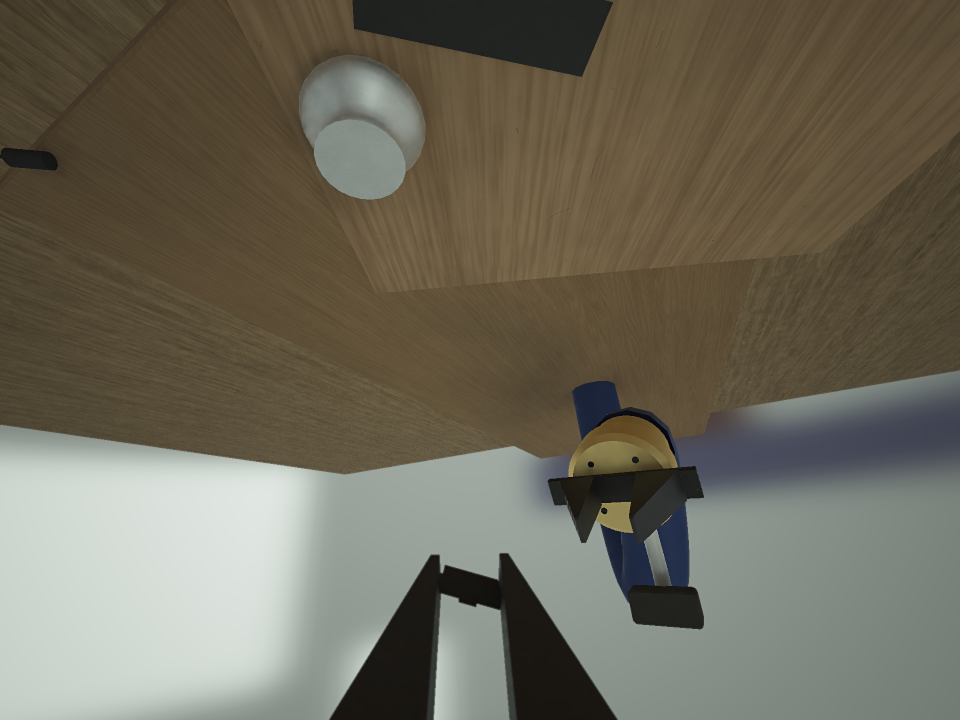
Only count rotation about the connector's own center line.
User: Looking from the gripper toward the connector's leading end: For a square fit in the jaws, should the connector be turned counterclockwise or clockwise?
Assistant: counterclockwise
